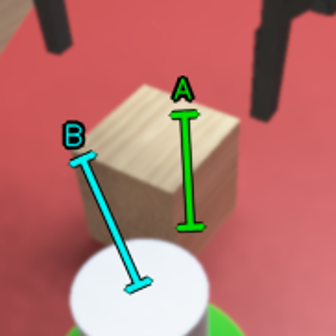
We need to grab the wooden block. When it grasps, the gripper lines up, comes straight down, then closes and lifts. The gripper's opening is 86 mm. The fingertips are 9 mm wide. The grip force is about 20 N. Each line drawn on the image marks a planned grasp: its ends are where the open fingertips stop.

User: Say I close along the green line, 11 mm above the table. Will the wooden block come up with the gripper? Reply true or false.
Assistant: false
